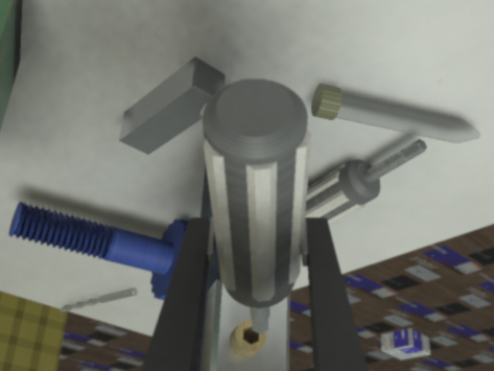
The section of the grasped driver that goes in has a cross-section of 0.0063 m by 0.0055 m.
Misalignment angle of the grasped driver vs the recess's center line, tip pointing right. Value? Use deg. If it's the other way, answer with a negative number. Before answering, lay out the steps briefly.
Tip at (260, 326)
50 mm back along its center line: (258, 254)
If it were straight, that would be at (316, 272)
The difference has a component of 55.0 px left
At about 3.43 px/mm, that's 55.0 / 3.43 = 16.0 mm
Its rear end leans asin(16.0 / 50) = 19° that way, so its tip points right
So: +19
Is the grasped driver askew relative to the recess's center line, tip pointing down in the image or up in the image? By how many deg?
down, 5°
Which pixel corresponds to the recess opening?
(251, 335)
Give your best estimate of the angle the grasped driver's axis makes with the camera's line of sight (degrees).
23°
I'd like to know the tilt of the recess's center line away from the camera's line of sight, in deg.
24°
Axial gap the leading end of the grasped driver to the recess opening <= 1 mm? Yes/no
no
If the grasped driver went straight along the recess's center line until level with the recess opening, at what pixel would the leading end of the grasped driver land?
(251, 334)
